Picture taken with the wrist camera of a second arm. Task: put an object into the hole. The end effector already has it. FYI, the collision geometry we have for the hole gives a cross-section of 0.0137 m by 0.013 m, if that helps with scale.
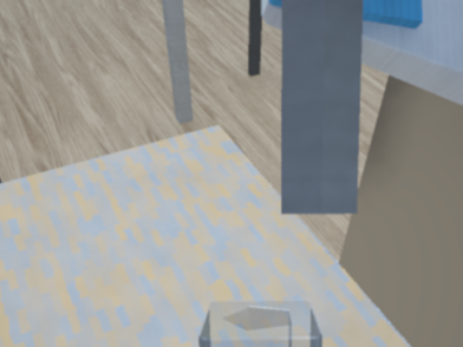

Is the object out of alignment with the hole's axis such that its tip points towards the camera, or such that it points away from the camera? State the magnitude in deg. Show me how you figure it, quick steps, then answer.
If it were straight, the object would be seen about 84° from end-on
It's seen about 89° from end-on
Its rear end leans 89 - 84 = 5° away from the camera, so its tip points towards the camera
=> 5 deg towards
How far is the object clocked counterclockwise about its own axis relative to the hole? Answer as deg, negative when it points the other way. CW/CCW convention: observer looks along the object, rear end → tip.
+15
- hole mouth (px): (260, 317)
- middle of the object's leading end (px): (317, 213)
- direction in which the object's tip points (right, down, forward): [0.01, 0.99, 0.16]
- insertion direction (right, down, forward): [0.01, 0.96, 0.26]
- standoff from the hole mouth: 19.8 mm
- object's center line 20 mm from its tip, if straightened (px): (320, 94)
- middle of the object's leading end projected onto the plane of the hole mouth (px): (315, 317)
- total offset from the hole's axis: 10.6 mm
